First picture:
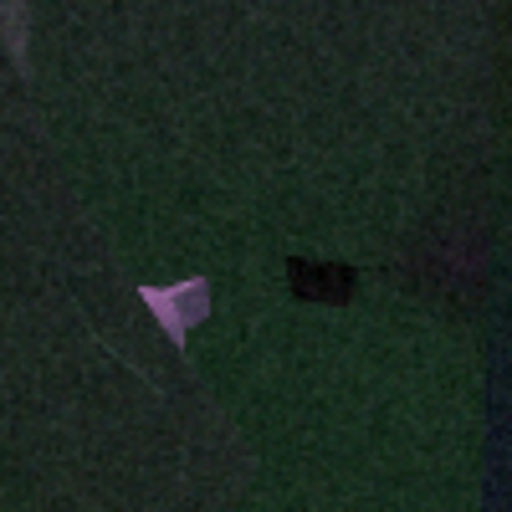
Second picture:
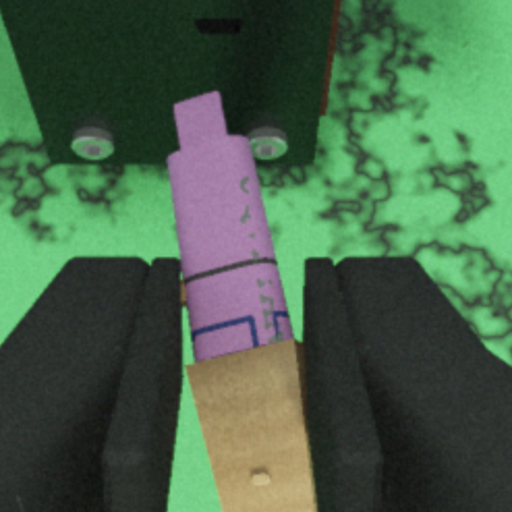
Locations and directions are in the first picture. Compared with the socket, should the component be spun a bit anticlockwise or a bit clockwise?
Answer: clockwise
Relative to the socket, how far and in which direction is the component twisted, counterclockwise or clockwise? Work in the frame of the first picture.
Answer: It's twisted 20.6° counterclockwise.
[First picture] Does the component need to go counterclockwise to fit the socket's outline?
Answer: No
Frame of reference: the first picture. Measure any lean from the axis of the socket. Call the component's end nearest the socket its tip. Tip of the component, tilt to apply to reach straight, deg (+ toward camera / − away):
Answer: 7.6°
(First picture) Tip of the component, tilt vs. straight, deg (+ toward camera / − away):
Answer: -7.6°
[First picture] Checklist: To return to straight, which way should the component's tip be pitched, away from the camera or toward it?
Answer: The tip should be pitched 7.6° toward the camera.
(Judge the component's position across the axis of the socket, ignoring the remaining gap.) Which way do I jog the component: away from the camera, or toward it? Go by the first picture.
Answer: toward
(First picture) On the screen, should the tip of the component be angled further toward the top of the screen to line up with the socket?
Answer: No
